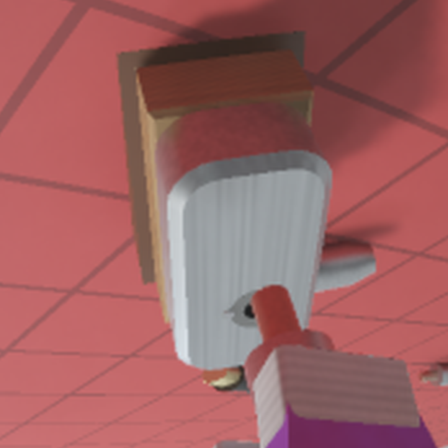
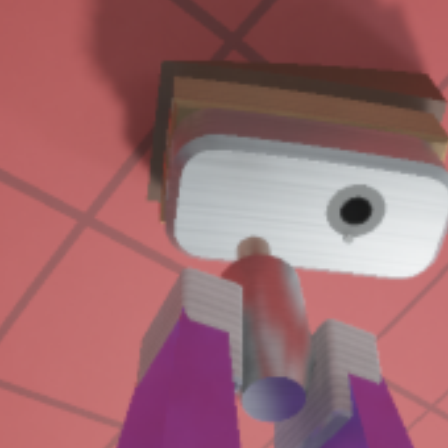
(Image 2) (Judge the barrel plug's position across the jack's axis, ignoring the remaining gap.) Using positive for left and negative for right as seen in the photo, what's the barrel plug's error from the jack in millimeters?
+18.1 mm

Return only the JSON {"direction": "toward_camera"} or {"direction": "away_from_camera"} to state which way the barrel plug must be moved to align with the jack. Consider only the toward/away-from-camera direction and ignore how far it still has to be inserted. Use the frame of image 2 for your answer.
{"direction": "away_from_camera"}

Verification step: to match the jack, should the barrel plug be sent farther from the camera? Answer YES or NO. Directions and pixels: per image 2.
YES
